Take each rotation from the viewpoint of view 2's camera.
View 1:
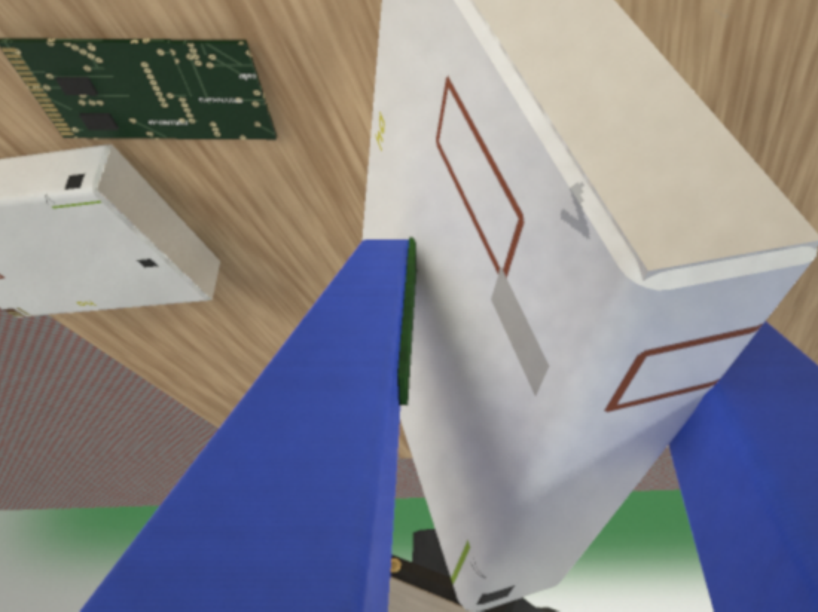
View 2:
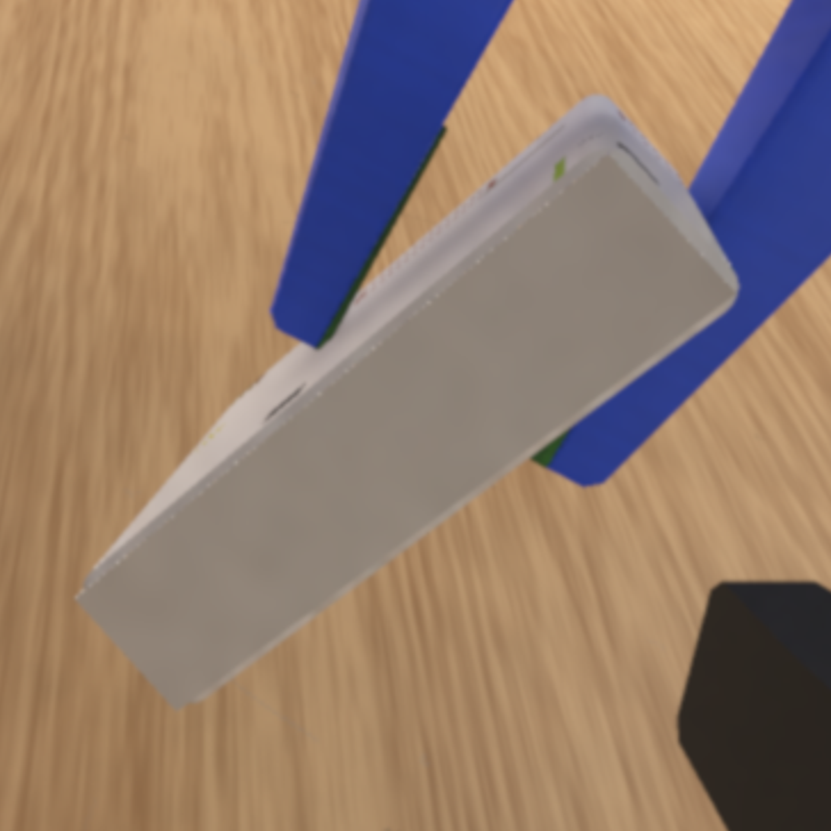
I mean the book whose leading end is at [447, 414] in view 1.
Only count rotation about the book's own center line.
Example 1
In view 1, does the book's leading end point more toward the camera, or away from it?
away
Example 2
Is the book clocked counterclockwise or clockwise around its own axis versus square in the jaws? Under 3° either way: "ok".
clockwise
